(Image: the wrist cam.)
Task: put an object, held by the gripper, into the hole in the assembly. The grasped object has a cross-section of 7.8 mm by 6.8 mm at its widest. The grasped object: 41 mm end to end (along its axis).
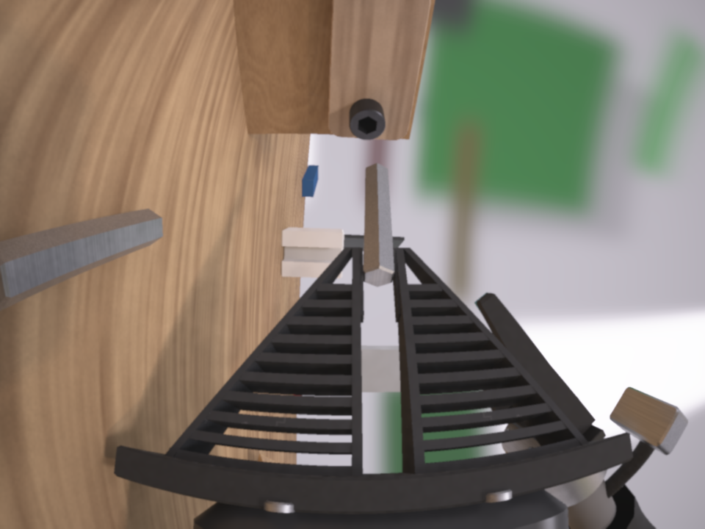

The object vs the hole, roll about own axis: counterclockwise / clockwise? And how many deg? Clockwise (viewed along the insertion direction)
3 deg counterclockwise
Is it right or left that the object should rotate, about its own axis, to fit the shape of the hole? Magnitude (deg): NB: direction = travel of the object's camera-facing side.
3 deg right
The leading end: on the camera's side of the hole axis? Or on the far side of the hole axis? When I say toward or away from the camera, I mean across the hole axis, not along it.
Camera's side
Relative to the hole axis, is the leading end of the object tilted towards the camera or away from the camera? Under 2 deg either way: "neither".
Away
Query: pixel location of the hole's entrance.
[367, 125]
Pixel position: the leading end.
[376, 172]
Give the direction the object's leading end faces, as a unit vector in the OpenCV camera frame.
[0.04, -0.77, 0.64]
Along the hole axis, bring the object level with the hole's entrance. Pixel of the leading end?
[371, 122]
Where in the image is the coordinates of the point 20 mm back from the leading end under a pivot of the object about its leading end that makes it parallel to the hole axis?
[380, 217]
